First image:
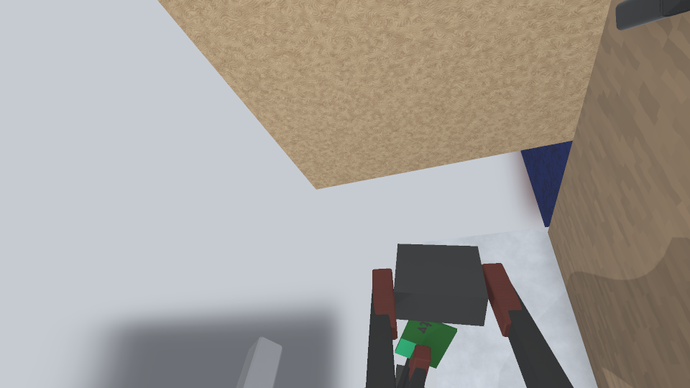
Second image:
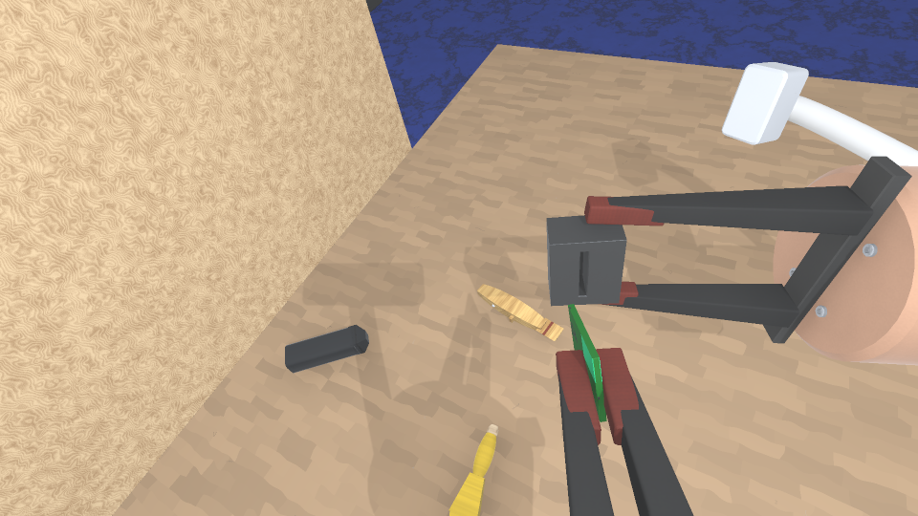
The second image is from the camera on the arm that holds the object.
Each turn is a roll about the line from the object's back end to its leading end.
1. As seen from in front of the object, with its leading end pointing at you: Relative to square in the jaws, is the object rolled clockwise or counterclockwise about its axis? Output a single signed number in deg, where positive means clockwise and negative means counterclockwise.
5

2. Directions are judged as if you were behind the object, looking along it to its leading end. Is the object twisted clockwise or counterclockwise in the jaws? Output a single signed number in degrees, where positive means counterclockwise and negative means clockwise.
5

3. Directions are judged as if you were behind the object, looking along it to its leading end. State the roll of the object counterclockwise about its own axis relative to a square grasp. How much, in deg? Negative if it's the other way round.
5

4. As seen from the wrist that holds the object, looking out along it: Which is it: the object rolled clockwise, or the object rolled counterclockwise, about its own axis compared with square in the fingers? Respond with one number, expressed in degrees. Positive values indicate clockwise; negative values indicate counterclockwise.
-5
